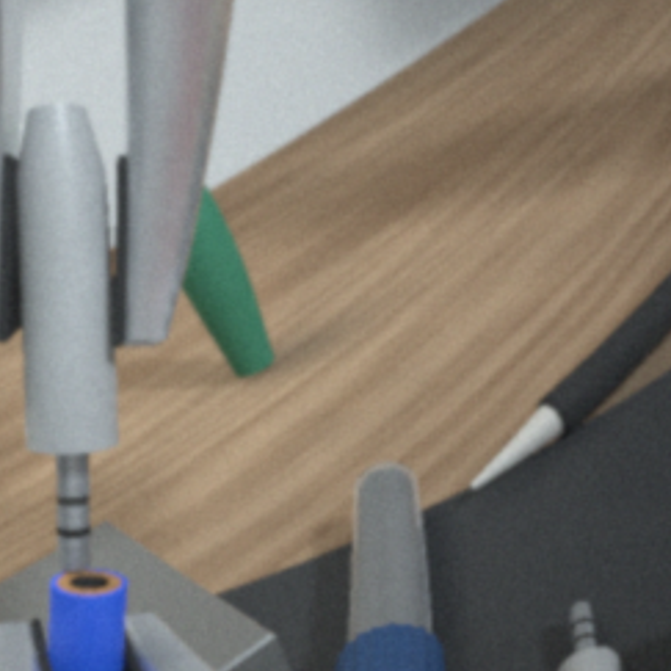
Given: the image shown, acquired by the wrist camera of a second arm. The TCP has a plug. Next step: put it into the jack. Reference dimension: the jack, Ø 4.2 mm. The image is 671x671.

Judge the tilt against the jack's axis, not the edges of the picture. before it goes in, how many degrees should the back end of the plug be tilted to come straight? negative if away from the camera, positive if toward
+2°

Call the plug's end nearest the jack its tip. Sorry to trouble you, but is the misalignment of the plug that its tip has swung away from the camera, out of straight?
No

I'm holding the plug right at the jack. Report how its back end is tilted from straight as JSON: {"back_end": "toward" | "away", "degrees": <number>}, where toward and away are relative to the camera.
{"back_end": "away", "degrees": 2}

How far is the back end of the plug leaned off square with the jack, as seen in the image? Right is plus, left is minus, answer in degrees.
-2°

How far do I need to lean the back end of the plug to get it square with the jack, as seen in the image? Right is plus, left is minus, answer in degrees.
2°

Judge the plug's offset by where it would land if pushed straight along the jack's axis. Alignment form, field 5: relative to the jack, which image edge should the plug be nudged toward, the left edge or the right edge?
Right edge

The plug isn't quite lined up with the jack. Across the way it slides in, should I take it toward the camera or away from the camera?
toward

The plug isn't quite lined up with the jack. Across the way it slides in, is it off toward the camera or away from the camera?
away

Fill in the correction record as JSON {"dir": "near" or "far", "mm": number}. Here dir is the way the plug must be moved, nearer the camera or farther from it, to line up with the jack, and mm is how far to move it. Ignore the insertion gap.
{"dir": "near", "mm": 3.1}
